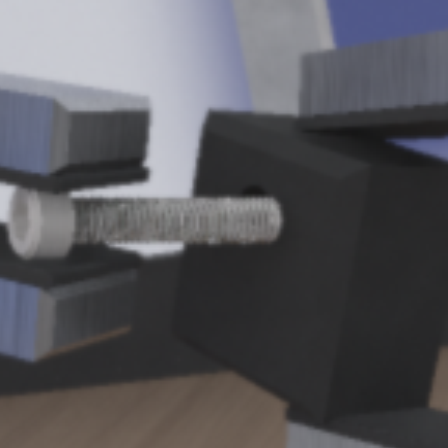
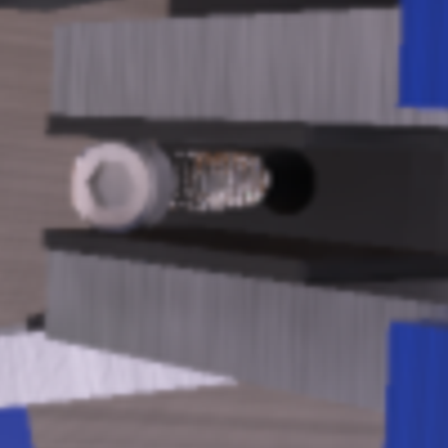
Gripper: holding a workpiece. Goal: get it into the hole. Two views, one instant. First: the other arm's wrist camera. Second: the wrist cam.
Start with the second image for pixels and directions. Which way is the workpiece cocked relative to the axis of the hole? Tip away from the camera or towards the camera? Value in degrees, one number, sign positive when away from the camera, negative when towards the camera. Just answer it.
6
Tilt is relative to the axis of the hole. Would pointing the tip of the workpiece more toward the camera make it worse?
No
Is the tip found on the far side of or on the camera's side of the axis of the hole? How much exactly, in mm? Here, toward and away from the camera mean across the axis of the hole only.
4.1 mm to the far side
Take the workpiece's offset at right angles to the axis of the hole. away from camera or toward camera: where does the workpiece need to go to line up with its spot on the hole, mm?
toward camera, 4.1 mm
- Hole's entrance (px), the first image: (253, 212)
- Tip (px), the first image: (271, 220)
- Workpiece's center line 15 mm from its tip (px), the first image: (151, 220)
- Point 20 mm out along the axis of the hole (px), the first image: (102, 211)
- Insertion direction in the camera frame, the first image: [0.72, -0.01, 0.69]
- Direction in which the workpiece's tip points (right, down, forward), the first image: [0.79, -0.01, 0.61]
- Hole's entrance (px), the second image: (285, 182)
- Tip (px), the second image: (243, 179)
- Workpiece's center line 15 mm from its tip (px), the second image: (181, 182)
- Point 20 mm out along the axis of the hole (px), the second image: (181, 189)
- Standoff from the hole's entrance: 0.6 mm
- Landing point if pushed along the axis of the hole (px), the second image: (246, 179)
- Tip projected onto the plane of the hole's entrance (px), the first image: (275, 220)
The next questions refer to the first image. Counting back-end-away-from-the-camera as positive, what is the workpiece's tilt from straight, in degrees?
6 degrees
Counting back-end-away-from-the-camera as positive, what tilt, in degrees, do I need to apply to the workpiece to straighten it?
-6 degrees
